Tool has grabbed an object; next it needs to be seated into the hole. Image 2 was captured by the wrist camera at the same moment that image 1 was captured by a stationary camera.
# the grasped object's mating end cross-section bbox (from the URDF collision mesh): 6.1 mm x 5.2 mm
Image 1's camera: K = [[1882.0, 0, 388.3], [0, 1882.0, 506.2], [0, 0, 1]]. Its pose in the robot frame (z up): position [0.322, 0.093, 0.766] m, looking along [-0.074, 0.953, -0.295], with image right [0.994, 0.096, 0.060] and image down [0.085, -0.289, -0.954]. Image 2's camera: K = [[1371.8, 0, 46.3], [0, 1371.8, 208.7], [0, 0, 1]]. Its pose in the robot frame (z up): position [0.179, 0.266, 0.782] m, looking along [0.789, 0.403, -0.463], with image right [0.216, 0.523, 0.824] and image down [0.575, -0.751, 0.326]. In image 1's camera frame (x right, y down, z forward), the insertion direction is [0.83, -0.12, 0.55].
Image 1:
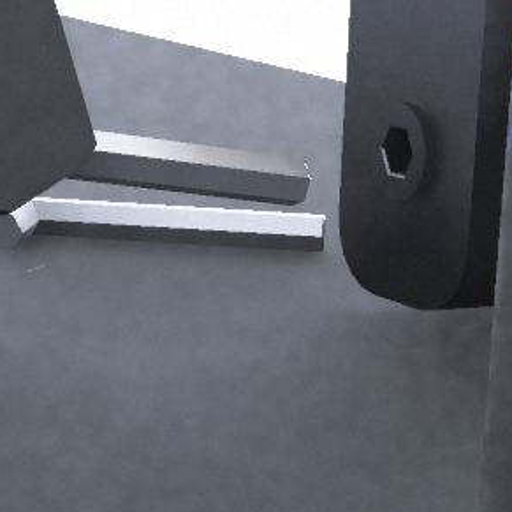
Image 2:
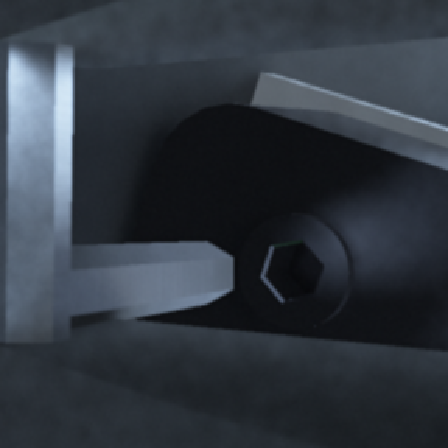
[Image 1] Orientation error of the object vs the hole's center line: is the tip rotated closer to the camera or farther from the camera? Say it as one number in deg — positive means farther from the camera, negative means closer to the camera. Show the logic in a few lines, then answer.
If it were straight, the object would be seen about 58° from end-on
It's seen about 63° from end-on
Its tail end leans 63 - 58 = 5° farther from the camera, so its tip points closer to the camera
Answer: -5

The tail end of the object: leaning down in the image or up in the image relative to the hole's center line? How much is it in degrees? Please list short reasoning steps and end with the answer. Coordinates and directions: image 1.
Tip at [300, 182]
20 mm back along its center line: [148, 163]
If it were straight, that would be at [154, 187]
The difference has a component of 23.6 px up in the image
At about 8.71 px/mm, that's 23.6 / 8.71 = 2.7 mm
Its tail end leans asin(2.7 / 20) = 8° that way, so its tip points down in the image
Answer: Up, 8°

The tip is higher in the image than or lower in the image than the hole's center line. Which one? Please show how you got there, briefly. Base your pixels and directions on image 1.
Tip at [300, 182], hole at [397, 151]
Gap along the axis ≈ 14.3 mm
Pushed straight in, it lands at [396, 180]
Its miss has a component of 28.5 px down in the image
Scale that way ≈ 8.05 px/mm
Offset = 28.5 / 8.05 = 3.5 mm
Answer: Lower

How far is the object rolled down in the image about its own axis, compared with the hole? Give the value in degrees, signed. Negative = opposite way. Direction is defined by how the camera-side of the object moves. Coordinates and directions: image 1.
-19
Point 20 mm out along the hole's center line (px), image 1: [260, 154]
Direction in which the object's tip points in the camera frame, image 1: [0.86, 0.03, 0.51]
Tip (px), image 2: [207, 272]
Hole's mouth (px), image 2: [292, 271]
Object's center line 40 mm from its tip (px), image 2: [59, 289]
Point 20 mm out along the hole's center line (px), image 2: [217, 288]
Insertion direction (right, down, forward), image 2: [0.50, -0.04, 0.86]
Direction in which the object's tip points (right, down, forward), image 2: [0.37, 0.01, 0.93]
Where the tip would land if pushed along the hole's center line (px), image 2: [261, 262]
